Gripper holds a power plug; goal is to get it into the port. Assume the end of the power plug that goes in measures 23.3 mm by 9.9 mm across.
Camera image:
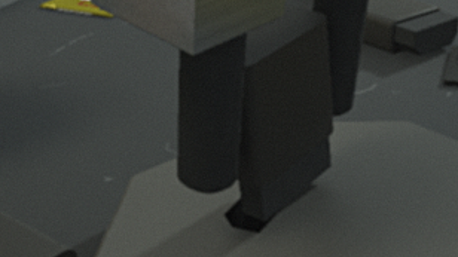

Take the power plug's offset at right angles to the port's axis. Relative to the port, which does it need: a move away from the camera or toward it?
toward
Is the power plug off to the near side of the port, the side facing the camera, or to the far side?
far
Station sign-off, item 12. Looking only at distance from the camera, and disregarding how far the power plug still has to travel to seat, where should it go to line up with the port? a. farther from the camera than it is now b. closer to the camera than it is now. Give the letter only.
b
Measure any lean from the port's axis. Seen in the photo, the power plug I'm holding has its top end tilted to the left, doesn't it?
Yes
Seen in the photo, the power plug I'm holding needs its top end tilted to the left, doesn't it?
No
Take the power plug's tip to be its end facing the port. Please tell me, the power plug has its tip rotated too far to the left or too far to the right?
Too far to the right.
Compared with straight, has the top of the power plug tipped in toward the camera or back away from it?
It has tipped 6 degrees in toward the camera.
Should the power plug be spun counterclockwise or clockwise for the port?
Counterclockwise
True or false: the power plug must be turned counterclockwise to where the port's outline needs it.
True
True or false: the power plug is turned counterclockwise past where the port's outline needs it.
False
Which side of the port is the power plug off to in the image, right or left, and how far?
Right, 4.2 mm
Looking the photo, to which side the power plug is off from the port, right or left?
Right
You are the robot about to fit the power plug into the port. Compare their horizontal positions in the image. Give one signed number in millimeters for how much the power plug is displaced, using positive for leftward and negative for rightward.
-4.2 mm
